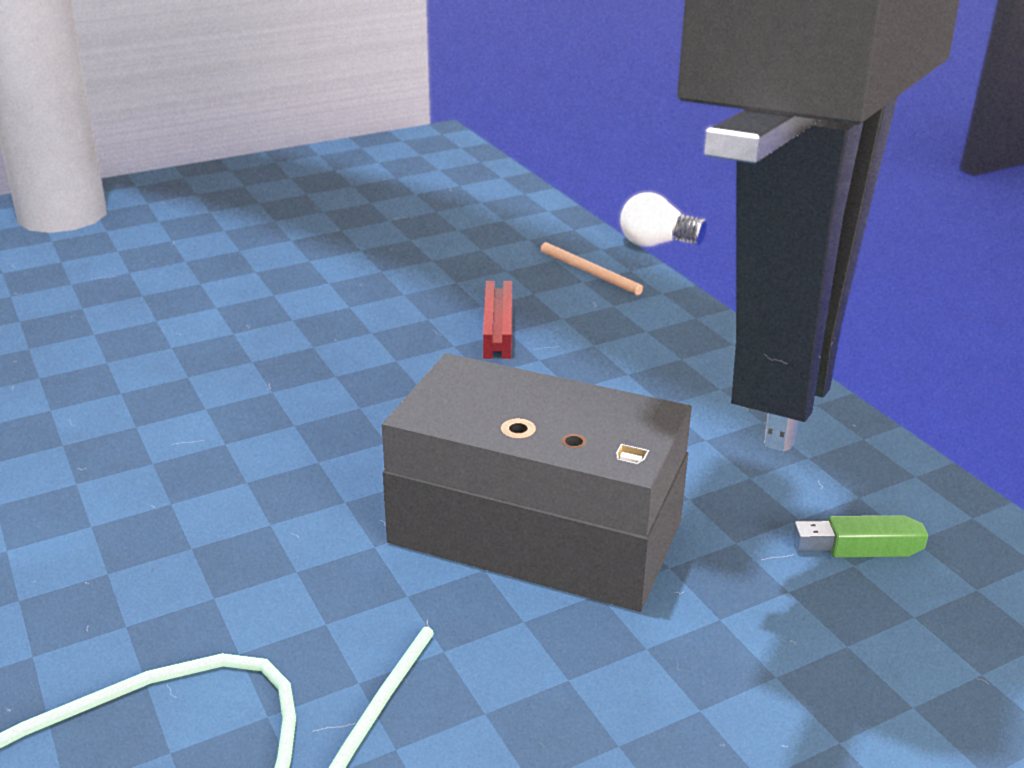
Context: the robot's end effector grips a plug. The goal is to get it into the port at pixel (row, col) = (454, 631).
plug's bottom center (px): (777, 444)
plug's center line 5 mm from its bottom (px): (779, 429)
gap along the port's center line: 14 mm
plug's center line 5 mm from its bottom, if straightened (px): (780, 430)
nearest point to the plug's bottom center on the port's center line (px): (634, 416)
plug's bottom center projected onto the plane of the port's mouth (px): (771, 483)
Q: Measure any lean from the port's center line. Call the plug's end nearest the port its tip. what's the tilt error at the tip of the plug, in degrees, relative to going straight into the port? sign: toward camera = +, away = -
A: +5.9°
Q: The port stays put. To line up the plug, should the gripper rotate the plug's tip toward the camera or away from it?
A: Rotate the tip 5.9° away from the camera.
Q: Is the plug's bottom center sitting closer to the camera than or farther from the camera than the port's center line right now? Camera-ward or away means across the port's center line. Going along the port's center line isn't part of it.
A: closer
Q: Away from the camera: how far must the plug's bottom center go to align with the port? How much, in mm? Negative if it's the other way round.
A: 6
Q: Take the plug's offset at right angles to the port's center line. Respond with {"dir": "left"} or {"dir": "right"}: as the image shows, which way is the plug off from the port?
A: {"dir": "right"}
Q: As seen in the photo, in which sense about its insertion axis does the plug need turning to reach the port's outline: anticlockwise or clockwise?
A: anticlockwise
